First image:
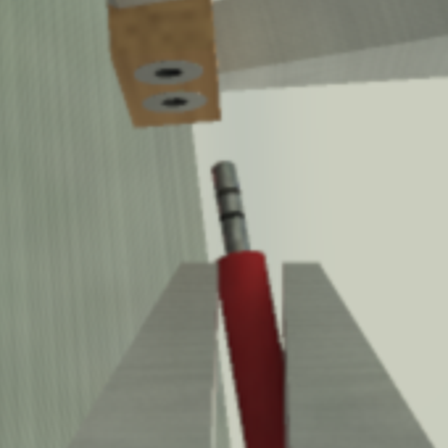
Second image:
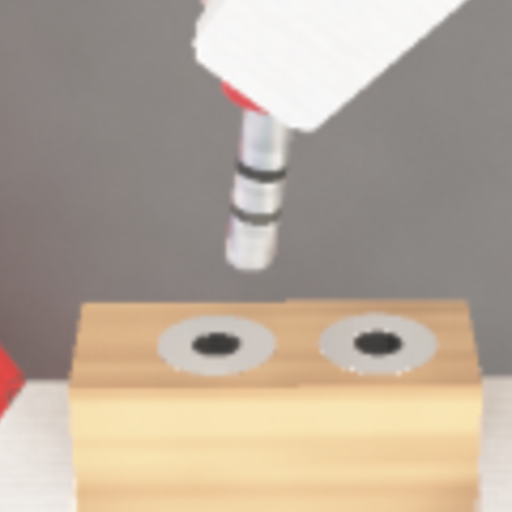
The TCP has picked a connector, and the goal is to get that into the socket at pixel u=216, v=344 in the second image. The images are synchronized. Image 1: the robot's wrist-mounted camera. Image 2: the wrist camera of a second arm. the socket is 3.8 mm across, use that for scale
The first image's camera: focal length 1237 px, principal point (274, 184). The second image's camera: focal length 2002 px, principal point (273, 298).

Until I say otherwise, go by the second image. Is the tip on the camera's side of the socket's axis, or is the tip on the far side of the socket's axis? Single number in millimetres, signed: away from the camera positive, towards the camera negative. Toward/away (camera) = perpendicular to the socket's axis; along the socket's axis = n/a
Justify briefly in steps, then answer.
The second image: tip at (248, 262), socket at (216, 344)
The first image: tip at (222, 164), socket at (174, 102)
Let g be the gap along the axis, d the offset away from the second image's camera, and s the offset to the right in the second image
s ≈ 2.5 mm
In the second image it looks 5.9 mm out along the axis: 0.87 g + 0.5 d = 5.9
In the first image it looks 5.9 mm across the axis (right is positive): -1.0 d - 0.07 s = 5.9
Solving: g = 10.3 mm, d = -6.1 mm
So: -6.1

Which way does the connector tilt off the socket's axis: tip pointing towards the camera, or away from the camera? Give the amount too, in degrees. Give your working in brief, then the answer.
If it were straight, the connector would be seen about 62° from end-on
It's seen about 58° from end-on
Its tail end leans 62 - 58 = 4° towards the camera, so its tip points away from the camera
So: 4° away

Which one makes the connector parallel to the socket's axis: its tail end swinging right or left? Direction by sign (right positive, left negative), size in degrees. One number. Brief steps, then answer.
Tip at (248, 262)
10 mm back along its center line: (265, 141)
If it were straight, that would be at (246, 134)
The difference has a component of 18.6 px right
At about 14.41 px/mm, that's 18.6 / 14.41 = 1.3 mm
Its tail end leans asin(1.3 / 10) = 7° that way, so its tip points left
So: -7
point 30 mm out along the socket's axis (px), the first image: (189, 312)
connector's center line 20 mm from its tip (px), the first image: (246, 302)
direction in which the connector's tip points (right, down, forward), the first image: [-0.17, -0.91, 0.37]
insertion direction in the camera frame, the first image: [-0.09, -0.97, 0.24]
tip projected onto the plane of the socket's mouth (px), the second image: (250, 385)
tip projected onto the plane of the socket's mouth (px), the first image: (216, 92)

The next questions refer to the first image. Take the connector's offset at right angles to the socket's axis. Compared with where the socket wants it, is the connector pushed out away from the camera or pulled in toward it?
Pulled in

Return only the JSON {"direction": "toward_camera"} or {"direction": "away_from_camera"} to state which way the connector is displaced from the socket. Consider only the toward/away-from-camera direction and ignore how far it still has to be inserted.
{"direction": "toward_camera"}
